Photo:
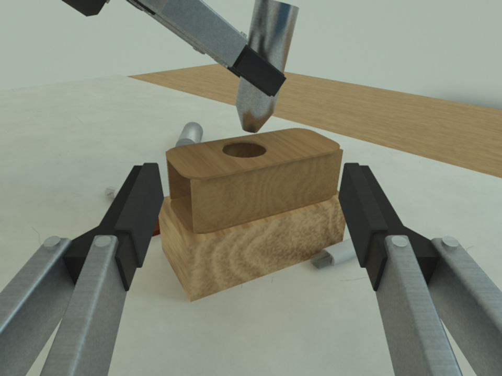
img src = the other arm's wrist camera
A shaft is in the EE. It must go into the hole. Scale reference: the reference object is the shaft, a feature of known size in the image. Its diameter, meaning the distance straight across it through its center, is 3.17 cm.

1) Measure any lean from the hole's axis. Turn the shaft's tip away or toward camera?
away
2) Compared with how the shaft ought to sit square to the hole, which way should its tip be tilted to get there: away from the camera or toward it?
Away from the camera
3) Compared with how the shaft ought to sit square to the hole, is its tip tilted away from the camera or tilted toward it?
Toward it
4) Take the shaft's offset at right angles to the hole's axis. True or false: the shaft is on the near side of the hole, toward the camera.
False
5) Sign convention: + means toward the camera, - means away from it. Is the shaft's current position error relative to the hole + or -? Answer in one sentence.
The error is -.
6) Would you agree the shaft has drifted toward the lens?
No
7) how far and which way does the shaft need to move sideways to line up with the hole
4 mm left
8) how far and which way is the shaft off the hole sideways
4 mm right
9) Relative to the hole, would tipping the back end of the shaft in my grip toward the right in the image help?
No
